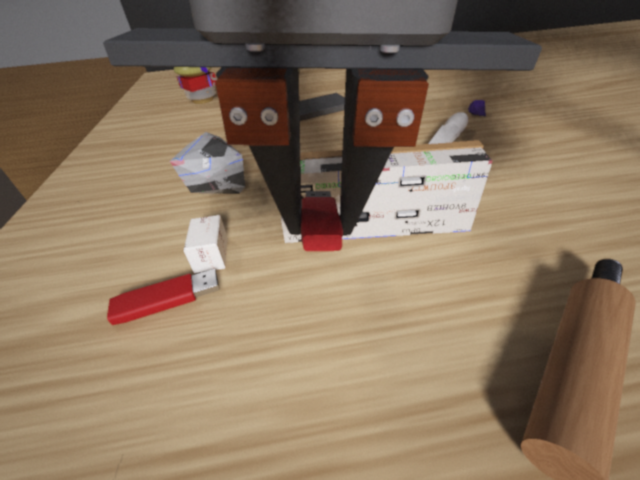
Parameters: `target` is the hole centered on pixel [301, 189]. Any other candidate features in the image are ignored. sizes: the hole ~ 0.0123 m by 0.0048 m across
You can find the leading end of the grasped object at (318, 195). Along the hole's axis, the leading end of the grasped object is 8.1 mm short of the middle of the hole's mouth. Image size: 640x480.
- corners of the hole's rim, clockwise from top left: (288, 185), (312, 184), (313, 192), (289, 193)
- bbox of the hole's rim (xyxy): [288, 184, 313, 193]
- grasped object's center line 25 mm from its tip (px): (319, 214)
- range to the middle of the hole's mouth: 16.9 cm
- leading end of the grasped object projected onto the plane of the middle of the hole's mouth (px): (317, 186)

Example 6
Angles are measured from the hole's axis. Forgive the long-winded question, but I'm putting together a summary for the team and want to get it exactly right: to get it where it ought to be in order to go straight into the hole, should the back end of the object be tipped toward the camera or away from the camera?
Away

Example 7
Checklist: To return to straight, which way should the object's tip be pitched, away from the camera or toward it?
The tip should be pitched 14° toward the camera.

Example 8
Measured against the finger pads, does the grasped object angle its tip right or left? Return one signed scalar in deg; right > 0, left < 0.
-2

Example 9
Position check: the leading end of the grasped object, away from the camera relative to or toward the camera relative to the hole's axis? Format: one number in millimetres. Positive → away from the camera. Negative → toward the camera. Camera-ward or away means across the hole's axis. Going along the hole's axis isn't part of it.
-1.7
